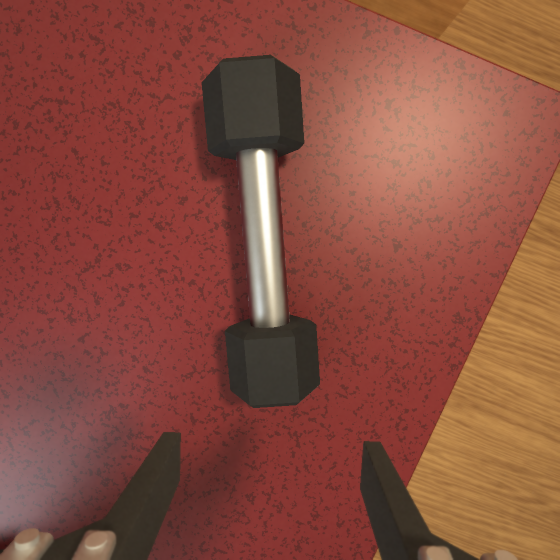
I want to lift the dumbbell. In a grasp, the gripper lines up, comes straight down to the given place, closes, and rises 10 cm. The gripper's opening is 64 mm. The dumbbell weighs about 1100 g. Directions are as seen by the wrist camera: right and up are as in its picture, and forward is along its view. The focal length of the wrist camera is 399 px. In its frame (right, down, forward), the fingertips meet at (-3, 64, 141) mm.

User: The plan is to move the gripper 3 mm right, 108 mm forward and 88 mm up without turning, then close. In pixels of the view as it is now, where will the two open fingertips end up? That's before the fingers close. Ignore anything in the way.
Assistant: (229, 238) and (331, 243)

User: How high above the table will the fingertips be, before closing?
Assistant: 10 mm

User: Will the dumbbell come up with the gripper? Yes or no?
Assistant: Yes

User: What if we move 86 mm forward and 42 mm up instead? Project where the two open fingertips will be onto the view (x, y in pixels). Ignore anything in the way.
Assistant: (217, 315) and (329, 320)

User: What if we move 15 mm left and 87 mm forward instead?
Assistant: (192, 389) and (303, 394)
